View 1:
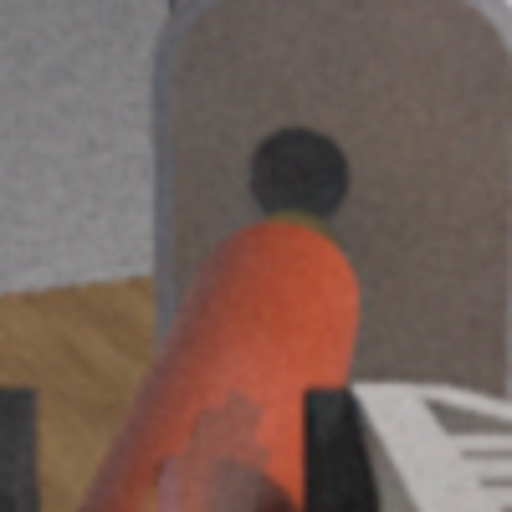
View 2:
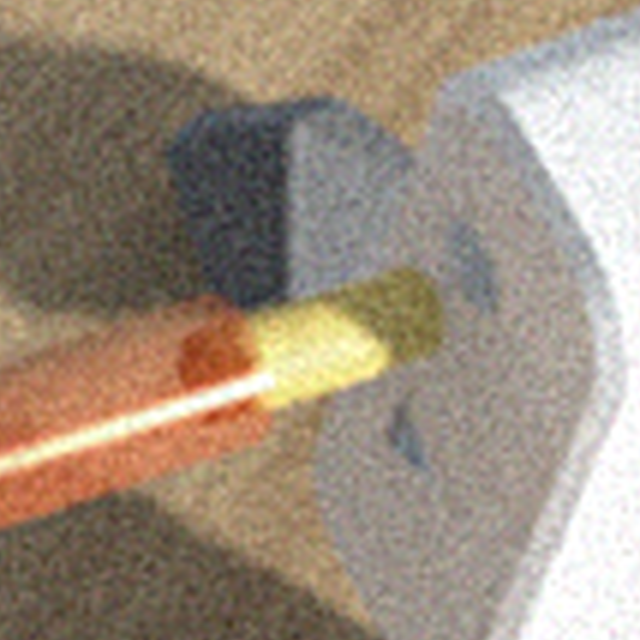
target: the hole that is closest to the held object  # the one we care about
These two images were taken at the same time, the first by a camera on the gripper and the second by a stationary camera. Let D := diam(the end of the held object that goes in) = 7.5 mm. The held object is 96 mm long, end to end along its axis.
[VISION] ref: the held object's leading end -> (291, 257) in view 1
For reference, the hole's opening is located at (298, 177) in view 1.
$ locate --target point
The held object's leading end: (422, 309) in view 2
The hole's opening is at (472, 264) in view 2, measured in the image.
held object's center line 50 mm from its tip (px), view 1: (236, 418)
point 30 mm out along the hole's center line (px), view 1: (272, 295)
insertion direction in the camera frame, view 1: [0.10, -0.36, 0.93]
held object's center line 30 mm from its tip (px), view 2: (96, 412)
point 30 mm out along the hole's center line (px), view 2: (137, 389)
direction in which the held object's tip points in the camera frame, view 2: [0.90, -0.23, 0.37]
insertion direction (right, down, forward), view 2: [0.91, -0.30, 0.29]
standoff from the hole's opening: 3 mm
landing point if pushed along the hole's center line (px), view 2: (457, 296)
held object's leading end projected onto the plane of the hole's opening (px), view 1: (294, 245)
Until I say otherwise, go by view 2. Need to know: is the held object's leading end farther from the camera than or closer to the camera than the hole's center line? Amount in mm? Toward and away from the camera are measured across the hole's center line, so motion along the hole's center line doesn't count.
farther, 5 mm
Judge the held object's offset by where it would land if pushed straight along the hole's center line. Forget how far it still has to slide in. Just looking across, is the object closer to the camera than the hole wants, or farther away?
farther away
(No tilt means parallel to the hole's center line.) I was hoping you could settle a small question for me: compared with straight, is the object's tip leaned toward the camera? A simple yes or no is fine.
No
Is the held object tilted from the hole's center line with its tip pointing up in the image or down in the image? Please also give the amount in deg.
down, 3 degrees
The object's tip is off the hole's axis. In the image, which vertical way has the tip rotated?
Down
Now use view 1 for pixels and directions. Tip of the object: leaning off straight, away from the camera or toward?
Away
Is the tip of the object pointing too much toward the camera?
No
